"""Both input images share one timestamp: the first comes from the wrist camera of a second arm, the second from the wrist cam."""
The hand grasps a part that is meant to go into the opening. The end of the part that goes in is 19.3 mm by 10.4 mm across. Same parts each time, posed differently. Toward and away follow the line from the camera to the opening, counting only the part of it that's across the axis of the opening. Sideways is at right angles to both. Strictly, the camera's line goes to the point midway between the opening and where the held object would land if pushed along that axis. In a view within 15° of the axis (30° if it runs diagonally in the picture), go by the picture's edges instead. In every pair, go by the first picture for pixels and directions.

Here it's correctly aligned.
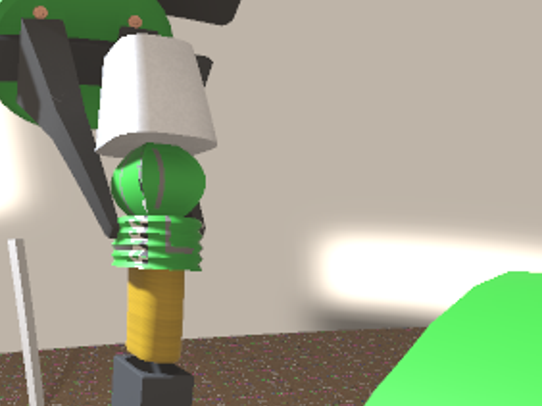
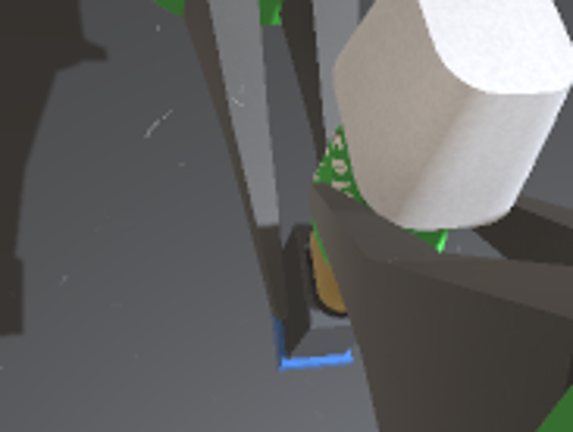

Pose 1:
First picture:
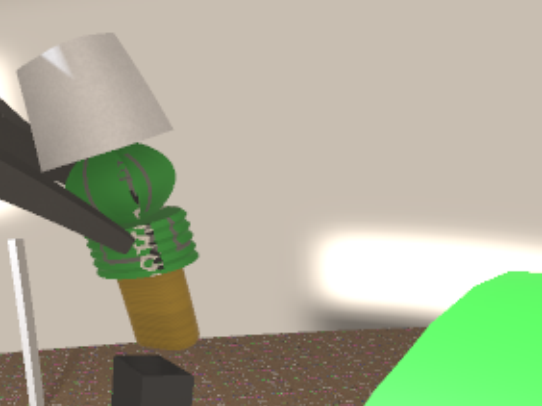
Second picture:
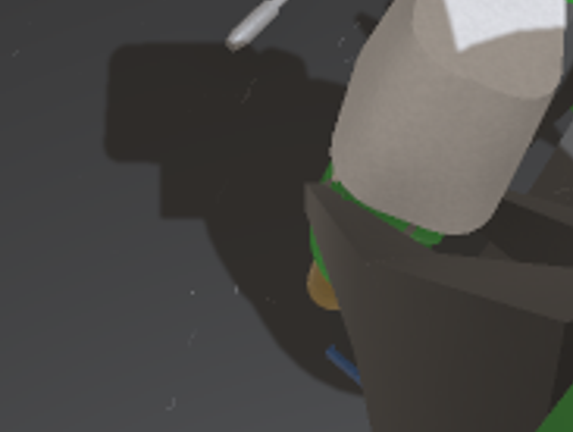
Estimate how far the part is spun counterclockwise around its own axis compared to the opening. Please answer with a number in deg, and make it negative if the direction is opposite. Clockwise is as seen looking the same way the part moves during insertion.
29
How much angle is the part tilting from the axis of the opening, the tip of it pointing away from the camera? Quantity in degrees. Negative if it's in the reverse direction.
16
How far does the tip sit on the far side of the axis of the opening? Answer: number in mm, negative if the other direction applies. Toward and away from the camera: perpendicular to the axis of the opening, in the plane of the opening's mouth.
8
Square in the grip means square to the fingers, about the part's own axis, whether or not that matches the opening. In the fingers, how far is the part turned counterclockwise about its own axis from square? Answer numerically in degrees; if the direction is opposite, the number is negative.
-26

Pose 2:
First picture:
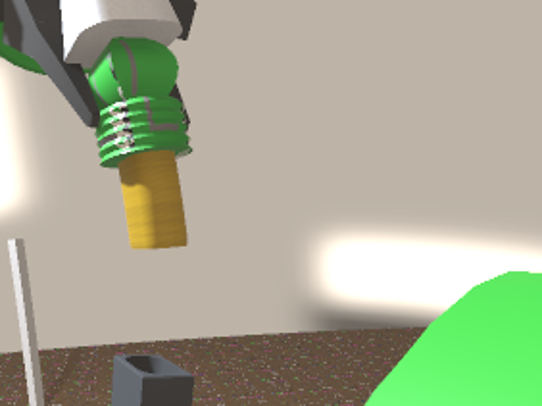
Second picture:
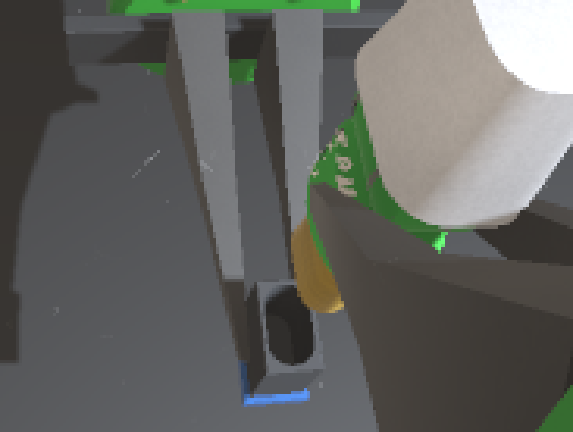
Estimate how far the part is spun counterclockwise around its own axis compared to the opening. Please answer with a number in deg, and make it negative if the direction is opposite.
0
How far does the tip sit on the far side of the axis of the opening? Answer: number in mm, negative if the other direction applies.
-2
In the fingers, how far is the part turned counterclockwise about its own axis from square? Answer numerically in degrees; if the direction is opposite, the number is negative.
0

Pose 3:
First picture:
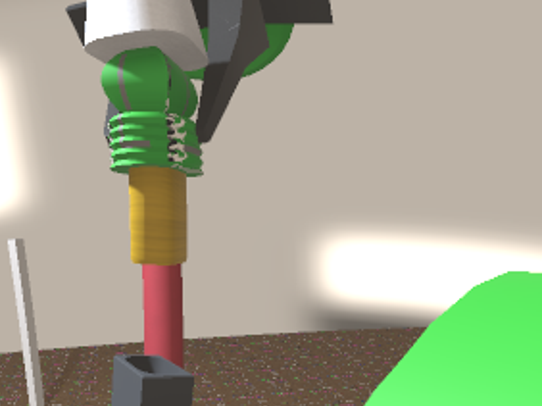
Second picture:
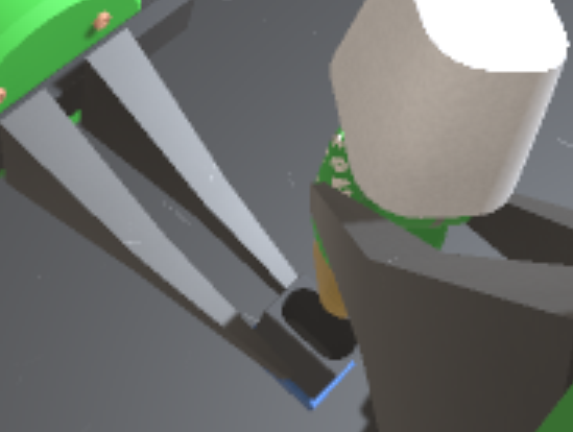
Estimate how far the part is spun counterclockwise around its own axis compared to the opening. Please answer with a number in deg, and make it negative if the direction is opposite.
-43
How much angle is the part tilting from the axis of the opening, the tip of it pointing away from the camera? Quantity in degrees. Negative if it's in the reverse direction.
3
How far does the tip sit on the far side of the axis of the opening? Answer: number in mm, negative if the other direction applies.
-2
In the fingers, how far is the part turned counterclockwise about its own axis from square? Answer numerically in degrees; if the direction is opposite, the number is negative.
-2

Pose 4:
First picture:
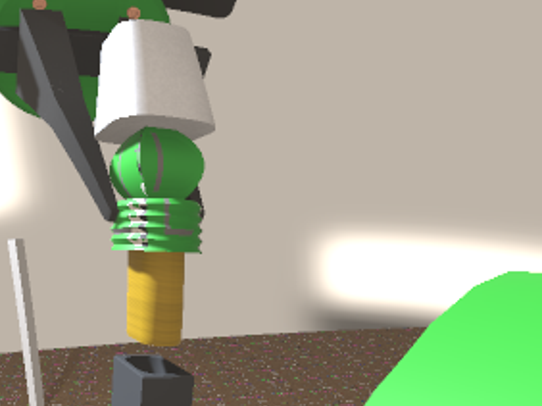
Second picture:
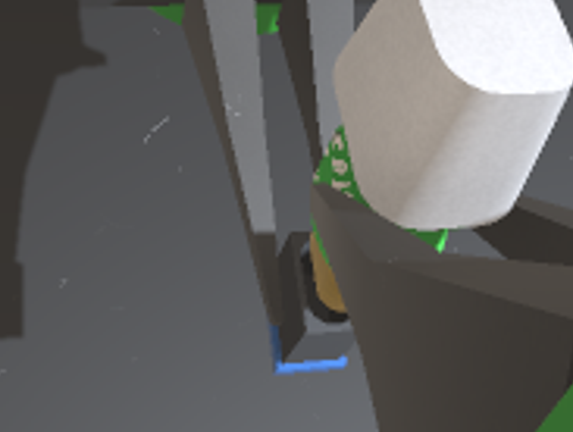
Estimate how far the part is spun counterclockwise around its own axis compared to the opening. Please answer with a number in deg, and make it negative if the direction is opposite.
0
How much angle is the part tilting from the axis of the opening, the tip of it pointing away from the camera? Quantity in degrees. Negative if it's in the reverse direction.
0
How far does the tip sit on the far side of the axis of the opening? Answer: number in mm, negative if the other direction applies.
0
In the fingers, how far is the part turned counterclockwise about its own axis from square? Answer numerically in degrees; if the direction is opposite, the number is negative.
0

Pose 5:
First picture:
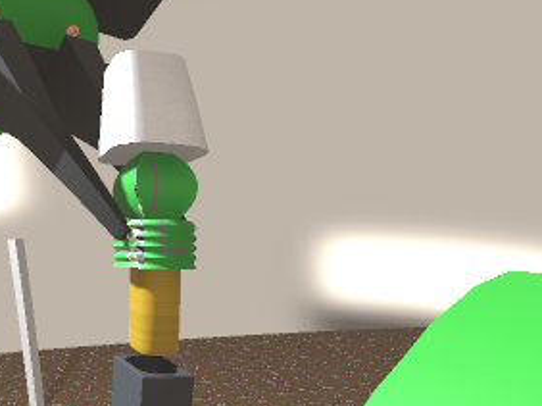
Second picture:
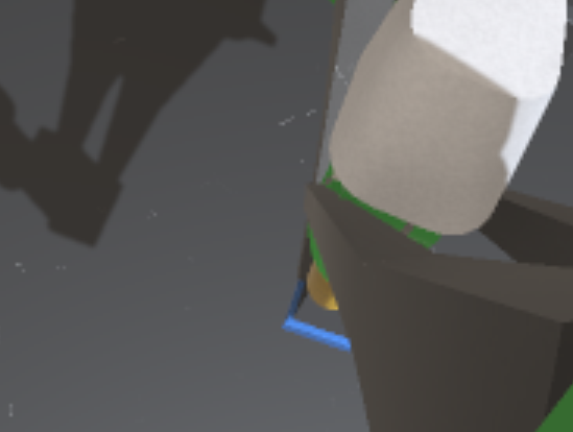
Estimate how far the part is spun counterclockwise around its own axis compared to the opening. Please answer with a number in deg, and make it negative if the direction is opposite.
-3
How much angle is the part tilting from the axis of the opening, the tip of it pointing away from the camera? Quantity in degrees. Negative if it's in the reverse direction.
0
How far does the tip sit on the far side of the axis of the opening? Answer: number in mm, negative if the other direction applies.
8
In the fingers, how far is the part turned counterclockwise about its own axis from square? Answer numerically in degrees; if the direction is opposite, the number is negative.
-28
